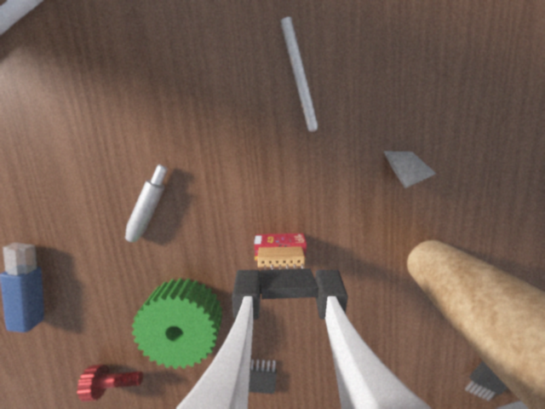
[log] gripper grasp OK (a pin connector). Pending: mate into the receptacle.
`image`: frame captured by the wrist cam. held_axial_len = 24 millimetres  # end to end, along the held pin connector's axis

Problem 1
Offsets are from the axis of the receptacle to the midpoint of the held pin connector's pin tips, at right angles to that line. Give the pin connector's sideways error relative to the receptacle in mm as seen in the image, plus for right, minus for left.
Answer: +1.0 mm
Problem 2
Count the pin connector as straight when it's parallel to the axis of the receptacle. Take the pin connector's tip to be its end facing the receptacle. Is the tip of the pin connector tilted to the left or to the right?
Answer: The tip is tilted to the left.
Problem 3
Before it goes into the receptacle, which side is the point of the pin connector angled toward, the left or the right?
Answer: It's angled toward the left.
